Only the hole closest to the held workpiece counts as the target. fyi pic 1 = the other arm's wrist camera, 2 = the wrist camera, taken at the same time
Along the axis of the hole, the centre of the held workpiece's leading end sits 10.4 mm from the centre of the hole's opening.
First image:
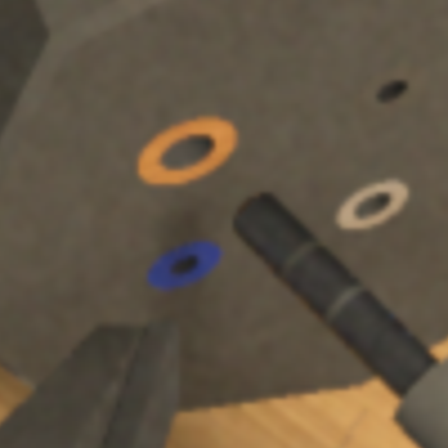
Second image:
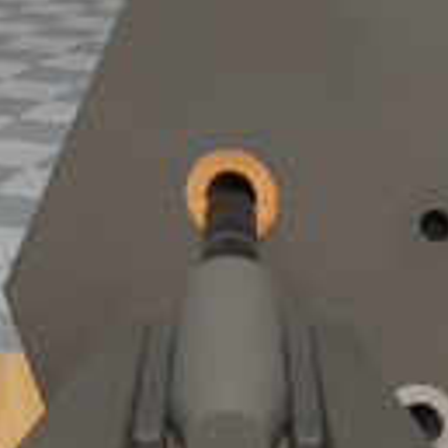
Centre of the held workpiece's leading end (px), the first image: (248, 208)
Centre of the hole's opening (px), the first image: (187, 152)
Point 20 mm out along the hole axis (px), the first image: (248, 290)
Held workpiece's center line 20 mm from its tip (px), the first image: (365, 326)
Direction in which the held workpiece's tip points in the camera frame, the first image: [-0.68, -0.63, 0.38]
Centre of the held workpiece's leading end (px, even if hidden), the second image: (230, 214)
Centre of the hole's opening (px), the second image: (231, 196)
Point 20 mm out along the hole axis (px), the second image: (173, 241)
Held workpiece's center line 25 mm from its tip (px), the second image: (229, 287)
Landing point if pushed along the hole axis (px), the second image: (258, 192)
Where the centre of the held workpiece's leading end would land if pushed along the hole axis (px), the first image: (216, 138)
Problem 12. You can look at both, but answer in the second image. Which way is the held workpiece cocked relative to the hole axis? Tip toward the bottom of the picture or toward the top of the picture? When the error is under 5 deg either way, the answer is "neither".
neither
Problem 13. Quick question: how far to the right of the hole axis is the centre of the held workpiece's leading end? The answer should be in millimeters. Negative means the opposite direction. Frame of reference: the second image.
3.6
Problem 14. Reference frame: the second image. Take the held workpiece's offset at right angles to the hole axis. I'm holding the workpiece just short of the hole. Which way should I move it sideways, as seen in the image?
Left.
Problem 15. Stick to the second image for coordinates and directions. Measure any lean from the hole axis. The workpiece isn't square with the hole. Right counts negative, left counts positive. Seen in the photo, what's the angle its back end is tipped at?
-19°
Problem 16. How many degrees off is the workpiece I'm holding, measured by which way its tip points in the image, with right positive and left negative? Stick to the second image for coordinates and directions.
-19°
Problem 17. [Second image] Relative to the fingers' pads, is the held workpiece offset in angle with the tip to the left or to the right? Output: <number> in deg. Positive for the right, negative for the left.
0
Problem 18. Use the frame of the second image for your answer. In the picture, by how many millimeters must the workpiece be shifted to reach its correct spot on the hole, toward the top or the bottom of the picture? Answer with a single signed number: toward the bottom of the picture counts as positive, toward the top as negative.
+0.9 mm
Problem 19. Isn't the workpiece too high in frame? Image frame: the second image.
Yes
